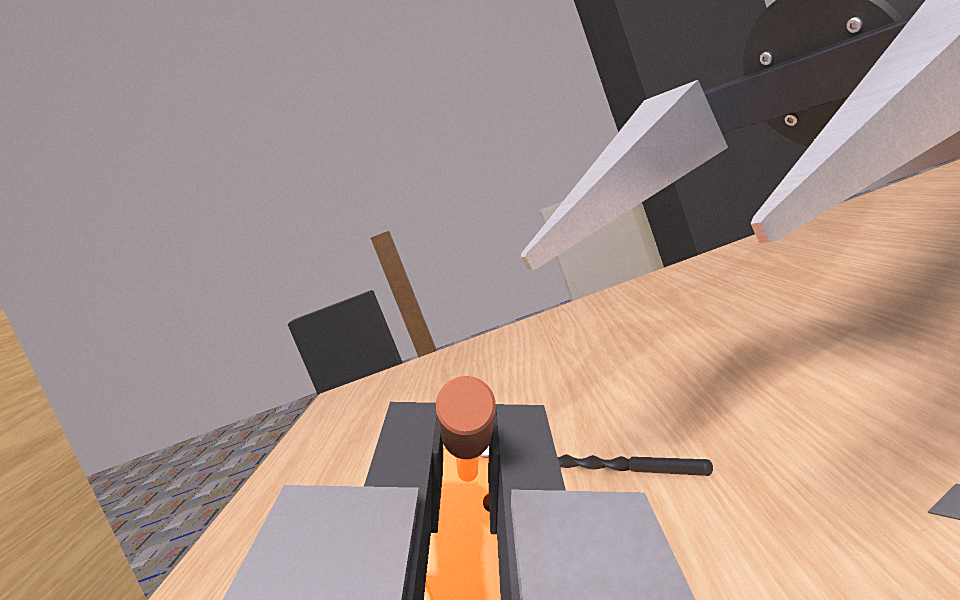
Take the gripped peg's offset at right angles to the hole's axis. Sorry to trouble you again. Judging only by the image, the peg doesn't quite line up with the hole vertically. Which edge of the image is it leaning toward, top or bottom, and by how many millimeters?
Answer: Top, 3 mm
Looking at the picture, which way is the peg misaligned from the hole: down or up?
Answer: Up
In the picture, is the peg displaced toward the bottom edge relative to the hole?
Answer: No
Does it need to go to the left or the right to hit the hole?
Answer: right
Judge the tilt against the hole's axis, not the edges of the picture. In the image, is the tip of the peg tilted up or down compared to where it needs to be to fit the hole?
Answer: up
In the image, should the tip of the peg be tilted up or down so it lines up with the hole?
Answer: down
